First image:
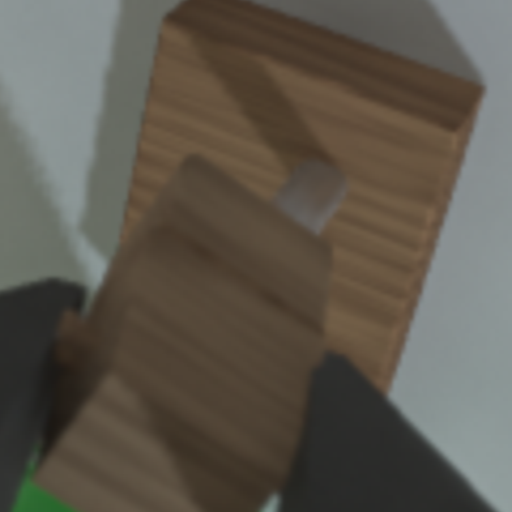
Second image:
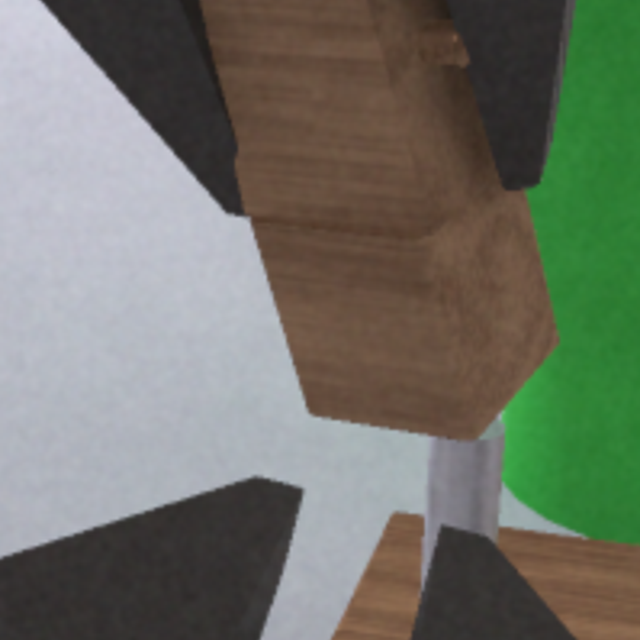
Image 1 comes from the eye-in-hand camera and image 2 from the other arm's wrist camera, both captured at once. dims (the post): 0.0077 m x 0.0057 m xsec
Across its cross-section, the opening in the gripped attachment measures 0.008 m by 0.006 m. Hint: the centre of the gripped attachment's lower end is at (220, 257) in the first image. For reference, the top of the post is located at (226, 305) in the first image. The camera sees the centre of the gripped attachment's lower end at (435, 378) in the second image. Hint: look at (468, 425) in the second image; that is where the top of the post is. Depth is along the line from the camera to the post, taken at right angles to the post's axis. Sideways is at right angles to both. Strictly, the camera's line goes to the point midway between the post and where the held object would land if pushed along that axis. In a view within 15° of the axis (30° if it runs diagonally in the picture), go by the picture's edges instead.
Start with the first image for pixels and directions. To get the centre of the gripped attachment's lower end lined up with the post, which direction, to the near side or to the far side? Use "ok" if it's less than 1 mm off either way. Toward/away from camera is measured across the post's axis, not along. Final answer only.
Far side
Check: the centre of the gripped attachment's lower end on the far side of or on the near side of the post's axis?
Near side
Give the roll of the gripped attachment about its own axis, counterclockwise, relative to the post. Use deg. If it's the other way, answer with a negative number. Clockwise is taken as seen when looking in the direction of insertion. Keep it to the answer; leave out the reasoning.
-21
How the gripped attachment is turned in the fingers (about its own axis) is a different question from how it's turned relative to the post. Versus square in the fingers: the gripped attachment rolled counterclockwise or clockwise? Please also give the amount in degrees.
Clockwise, 21°
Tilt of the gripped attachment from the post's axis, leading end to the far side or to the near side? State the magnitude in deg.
Far side, 15°
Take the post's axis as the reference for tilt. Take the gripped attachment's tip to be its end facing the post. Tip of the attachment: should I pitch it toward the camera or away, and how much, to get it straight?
Toward, 15°
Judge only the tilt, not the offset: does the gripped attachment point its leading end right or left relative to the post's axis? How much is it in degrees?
Left, 9°
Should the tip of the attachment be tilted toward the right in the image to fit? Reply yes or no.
yes
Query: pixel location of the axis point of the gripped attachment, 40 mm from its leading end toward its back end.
(168, 438)
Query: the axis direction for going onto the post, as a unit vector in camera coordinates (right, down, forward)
[0.30, -0.40, 0.87]
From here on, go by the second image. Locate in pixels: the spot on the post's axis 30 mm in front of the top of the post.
(487, 142)
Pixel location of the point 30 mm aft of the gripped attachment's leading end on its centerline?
(358, 89)
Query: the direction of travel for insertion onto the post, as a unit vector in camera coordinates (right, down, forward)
[-0.09, 0.93, 0.36]
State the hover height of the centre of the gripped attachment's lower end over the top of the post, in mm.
11 mm
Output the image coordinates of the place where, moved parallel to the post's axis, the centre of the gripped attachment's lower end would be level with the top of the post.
(428, 487)
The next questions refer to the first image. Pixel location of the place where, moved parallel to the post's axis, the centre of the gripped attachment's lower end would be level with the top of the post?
(259, 210)
